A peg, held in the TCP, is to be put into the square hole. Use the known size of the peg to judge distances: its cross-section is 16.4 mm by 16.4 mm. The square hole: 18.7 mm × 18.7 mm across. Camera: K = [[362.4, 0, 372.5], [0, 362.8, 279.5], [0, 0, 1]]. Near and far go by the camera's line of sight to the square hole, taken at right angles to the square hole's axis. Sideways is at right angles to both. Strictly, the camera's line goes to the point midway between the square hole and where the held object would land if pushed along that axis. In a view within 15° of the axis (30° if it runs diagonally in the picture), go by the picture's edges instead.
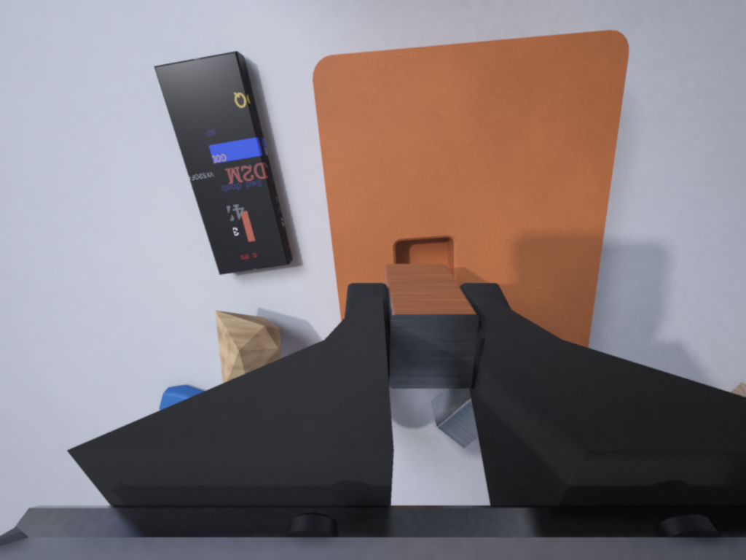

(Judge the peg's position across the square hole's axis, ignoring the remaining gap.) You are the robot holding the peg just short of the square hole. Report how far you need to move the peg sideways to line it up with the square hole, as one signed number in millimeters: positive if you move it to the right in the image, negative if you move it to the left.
+5.4 mm

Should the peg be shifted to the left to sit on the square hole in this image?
No

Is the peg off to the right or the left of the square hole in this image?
The left

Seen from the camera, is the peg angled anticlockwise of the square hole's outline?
No

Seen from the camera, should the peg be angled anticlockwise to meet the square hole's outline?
Yes

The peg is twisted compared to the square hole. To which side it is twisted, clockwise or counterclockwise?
Clockwise
